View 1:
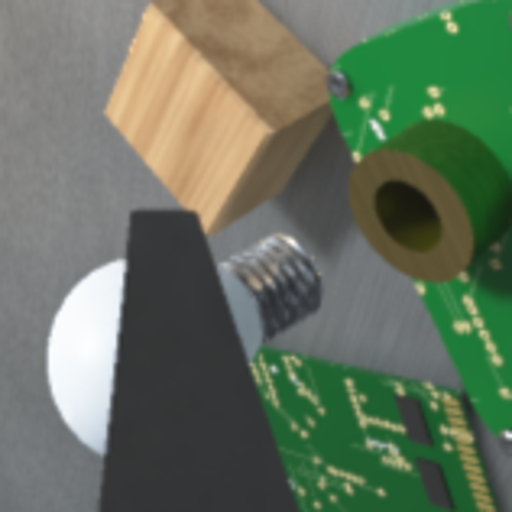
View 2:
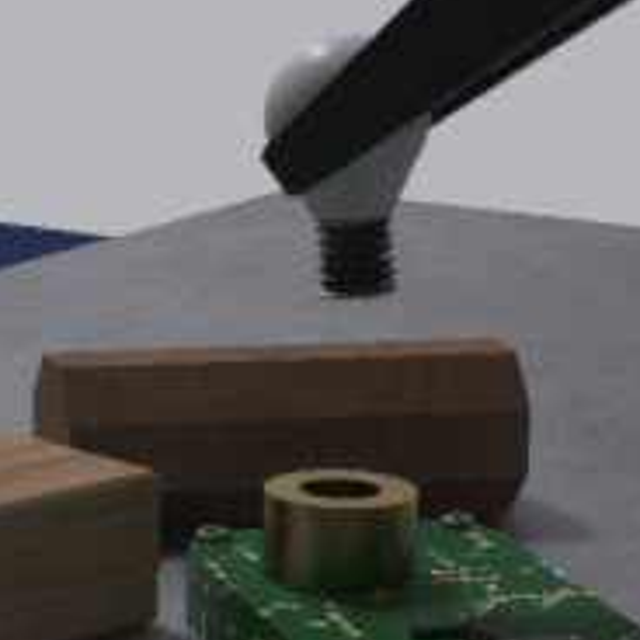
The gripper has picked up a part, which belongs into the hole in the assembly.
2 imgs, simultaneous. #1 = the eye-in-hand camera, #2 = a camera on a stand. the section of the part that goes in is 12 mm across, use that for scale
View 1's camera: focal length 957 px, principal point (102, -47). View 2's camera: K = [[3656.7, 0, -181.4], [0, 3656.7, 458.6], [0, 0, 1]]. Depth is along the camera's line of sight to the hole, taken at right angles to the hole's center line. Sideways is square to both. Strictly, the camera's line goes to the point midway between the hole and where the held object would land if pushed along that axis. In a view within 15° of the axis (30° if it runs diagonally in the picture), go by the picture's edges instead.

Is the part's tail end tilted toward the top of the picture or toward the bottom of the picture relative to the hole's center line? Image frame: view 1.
Up
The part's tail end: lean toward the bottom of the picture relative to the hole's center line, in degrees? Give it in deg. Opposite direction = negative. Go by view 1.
-5
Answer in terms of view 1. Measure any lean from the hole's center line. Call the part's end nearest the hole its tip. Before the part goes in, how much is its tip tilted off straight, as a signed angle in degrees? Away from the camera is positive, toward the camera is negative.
-3°
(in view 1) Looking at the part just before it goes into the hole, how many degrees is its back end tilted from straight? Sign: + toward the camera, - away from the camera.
-3°
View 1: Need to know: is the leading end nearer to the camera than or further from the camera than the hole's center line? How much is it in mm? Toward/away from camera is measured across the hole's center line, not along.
Nearer, 4.4 mm
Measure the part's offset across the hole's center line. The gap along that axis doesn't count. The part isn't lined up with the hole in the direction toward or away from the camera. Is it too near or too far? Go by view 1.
Too near
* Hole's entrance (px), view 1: (407, 216)
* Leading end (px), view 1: (294, 272)
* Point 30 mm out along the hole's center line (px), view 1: (287, 307)
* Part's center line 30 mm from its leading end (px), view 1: (122, 370)
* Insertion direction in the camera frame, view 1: [0.76, -0.27, 0.59]
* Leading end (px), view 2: (358, 293)
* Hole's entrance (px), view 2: (341, 488)
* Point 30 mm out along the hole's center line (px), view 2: (348, 291)
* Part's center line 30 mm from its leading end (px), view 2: (345, 92)
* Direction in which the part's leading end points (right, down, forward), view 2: [0.09, 0.98, 0.19]
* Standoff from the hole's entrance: 28.6 mm
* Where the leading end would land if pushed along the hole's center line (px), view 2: (351, 480)
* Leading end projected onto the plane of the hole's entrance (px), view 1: (409, 188)
